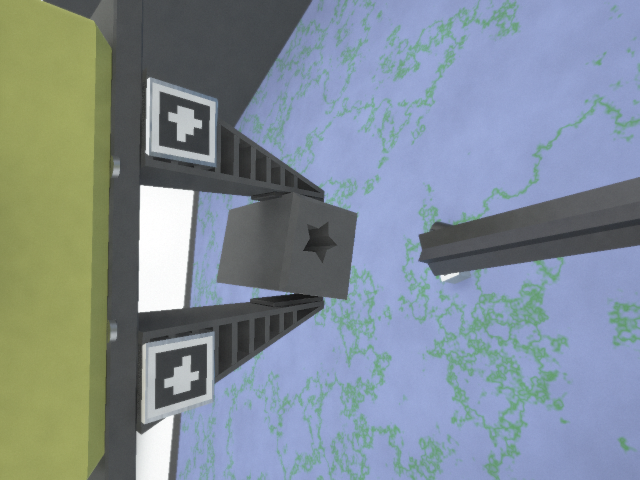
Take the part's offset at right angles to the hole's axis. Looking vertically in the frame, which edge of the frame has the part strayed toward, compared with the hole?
The bottom edge

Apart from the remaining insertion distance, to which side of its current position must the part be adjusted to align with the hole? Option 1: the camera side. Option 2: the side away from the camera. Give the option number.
1

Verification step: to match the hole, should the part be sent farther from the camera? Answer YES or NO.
NO

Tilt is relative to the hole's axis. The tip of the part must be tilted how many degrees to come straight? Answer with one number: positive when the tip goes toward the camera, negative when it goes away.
-2°

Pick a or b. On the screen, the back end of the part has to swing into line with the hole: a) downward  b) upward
a

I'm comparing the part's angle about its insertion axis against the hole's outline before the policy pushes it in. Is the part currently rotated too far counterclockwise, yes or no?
No.

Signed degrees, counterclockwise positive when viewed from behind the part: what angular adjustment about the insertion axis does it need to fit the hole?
+5
